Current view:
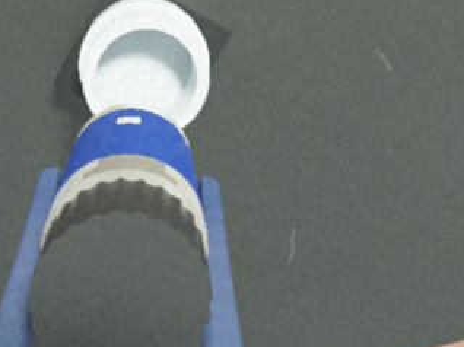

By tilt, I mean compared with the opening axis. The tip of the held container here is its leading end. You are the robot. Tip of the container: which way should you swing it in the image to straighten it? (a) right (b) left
b

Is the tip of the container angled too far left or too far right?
Too far right

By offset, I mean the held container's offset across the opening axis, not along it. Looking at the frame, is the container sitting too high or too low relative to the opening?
Too low

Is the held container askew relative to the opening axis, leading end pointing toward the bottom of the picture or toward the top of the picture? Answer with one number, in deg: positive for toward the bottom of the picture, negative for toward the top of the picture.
2.1

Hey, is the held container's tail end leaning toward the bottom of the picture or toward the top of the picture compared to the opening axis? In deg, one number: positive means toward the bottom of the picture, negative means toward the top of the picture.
-2.1
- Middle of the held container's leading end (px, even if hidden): (131, 157)
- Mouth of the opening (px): (146, 79)
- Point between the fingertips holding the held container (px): (130, 182)
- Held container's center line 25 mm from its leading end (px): (128, 202)
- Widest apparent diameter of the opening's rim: 104 px
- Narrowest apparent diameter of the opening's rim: 100 px
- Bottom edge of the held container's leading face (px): (132, 204)
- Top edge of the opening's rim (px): (145, 28)
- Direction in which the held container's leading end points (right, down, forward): [-0.05, -0.09, 0.99]
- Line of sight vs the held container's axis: 17.6°
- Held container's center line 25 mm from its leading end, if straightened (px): (133, 207)
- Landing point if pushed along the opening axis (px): (130, 100)
